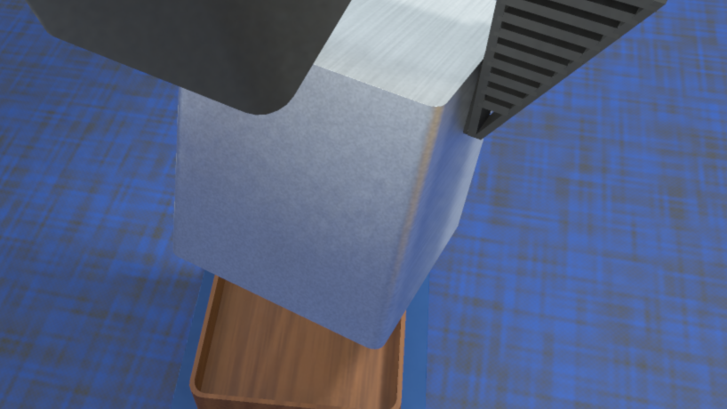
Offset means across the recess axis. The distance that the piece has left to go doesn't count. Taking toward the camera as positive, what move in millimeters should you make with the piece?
-5.4 mm
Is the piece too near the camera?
Yes
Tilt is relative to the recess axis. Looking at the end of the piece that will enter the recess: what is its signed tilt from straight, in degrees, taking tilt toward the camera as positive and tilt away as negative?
14°
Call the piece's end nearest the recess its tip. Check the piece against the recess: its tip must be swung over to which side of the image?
Right
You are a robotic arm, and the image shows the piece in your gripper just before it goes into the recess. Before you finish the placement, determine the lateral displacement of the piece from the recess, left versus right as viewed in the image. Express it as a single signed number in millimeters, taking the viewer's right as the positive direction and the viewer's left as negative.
+6.8 mm
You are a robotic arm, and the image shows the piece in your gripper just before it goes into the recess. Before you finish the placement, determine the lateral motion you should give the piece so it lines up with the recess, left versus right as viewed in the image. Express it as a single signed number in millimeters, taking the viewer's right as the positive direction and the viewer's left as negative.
-6.8 mm
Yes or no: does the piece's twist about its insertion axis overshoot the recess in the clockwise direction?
Yes
